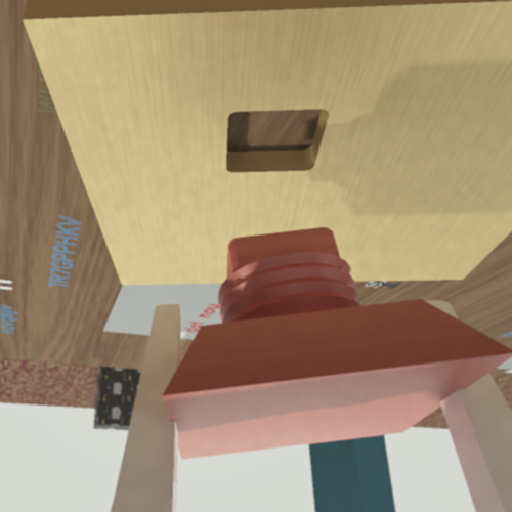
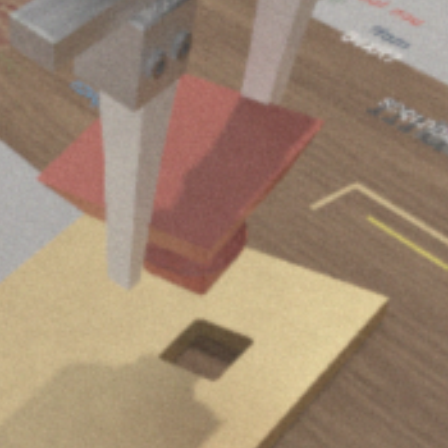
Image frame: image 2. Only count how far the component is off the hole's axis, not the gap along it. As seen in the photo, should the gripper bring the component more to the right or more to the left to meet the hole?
It should bring it more to the right.

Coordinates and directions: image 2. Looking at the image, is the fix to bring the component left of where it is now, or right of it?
The fix is to bring it right.

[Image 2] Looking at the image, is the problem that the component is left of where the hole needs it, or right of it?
It's left of it.

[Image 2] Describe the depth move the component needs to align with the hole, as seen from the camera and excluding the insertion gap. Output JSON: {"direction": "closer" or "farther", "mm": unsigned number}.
{"direction": "closer", "mm": 2.9}

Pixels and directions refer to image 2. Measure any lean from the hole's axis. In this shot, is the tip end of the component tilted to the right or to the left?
It's tilted to the right.

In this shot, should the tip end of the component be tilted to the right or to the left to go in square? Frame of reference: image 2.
It should be tilted to the left.

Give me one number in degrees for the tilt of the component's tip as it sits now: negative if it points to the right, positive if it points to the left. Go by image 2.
-2°

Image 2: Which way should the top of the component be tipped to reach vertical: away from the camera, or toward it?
away

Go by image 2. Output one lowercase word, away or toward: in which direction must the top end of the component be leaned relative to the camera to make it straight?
away

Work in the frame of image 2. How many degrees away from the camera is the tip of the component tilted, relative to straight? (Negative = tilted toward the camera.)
7°
